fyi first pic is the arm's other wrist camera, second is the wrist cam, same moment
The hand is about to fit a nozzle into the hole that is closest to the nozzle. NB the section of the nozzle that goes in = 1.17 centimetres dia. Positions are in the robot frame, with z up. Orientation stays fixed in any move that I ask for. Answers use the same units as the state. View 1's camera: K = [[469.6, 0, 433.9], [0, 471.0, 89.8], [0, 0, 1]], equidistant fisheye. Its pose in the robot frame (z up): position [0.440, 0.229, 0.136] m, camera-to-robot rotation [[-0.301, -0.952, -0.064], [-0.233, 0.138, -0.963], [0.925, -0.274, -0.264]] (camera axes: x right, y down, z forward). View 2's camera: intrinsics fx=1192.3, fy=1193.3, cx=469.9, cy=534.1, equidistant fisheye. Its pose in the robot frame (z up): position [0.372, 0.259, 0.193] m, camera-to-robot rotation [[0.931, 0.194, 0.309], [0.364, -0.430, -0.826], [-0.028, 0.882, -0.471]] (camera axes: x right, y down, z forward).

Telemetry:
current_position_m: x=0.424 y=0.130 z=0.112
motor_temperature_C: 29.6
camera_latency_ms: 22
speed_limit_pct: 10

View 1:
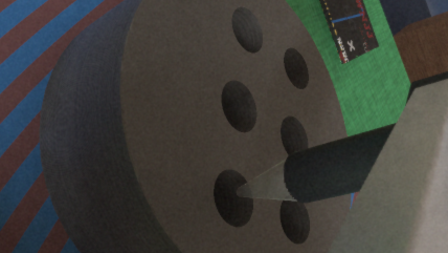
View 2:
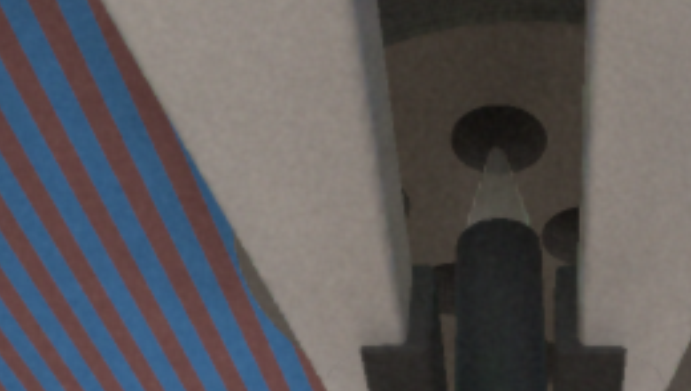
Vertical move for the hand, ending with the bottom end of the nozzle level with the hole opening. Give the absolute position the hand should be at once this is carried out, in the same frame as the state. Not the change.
x=0.424 y=0.130 z=0.112
